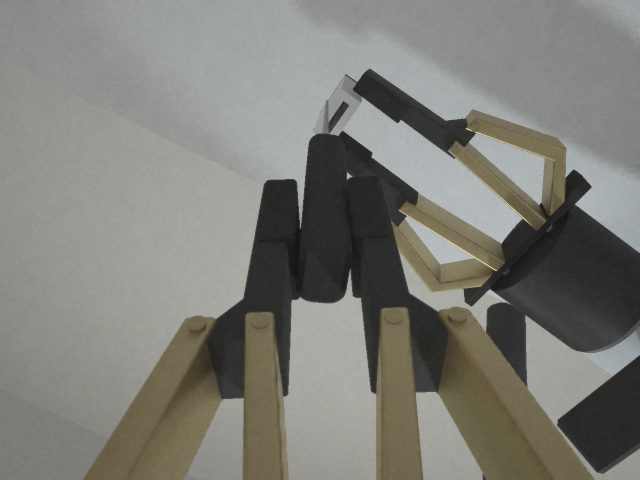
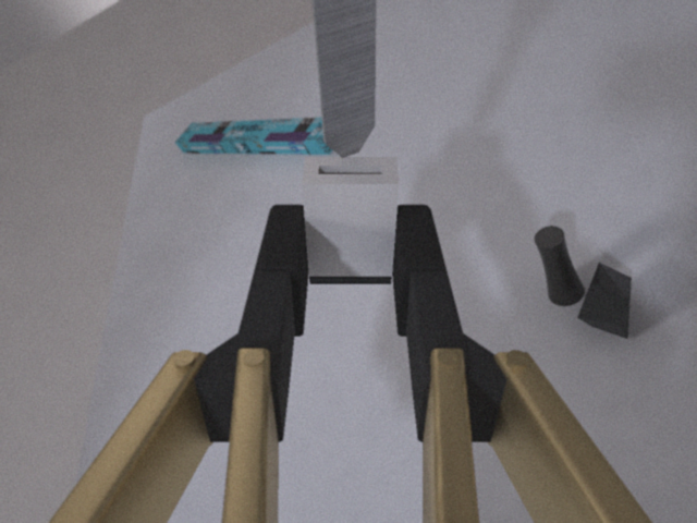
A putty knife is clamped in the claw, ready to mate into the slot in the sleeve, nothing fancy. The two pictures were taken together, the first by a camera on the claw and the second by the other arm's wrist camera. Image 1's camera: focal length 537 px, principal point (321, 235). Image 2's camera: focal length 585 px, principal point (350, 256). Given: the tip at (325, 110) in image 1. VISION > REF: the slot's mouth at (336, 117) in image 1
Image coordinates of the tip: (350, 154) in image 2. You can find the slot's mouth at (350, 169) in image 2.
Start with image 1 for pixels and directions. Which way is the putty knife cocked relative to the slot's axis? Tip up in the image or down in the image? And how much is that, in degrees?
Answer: Up, 5°

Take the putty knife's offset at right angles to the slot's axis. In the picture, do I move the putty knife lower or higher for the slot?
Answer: Move it lower in the picture.

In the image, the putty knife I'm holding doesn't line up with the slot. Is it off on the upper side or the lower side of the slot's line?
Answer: upper

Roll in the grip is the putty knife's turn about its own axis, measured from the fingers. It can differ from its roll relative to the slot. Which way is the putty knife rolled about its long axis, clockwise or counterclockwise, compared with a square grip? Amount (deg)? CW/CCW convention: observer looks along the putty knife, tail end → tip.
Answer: Clockwise, 8°

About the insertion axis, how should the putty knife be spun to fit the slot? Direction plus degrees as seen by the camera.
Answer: CW 27°

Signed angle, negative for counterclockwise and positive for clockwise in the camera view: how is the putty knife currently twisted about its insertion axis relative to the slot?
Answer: -27°

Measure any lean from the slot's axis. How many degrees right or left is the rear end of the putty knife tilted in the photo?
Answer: 5° right.

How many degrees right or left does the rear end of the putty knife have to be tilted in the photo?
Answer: 5° left.

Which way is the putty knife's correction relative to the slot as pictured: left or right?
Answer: Right

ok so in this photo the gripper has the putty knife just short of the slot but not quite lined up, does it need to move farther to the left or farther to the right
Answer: farther to the right

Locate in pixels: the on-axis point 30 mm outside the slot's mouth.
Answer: (332, 133)

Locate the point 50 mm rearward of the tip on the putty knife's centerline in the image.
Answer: (325, 147)

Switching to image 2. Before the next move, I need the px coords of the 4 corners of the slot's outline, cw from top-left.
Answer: (318, 165), (382, 165), (382, 174), (318, 174)

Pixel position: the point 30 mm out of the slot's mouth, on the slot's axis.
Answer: (350, 72)

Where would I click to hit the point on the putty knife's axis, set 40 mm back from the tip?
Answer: (345, 29)

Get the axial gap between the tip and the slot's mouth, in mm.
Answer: 0.3 mm

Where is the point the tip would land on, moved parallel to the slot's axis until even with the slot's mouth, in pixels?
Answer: (350, 155)

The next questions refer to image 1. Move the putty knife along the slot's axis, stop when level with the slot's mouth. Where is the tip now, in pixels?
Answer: (325, 110)

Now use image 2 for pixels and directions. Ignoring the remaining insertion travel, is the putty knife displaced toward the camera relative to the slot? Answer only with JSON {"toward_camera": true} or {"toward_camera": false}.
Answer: {"toward_camera": false}

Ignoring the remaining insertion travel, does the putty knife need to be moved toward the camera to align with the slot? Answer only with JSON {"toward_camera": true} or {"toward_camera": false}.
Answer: {"toward_camera": true}
